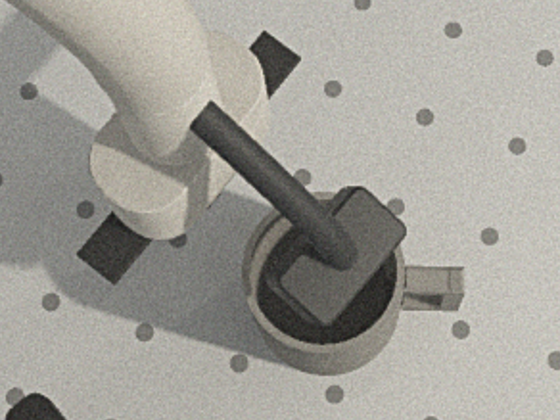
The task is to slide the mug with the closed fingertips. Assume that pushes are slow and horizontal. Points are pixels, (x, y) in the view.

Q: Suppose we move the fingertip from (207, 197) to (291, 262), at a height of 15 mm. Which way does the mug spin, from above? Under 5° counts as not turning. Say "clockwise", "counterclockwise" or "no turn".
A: no turn
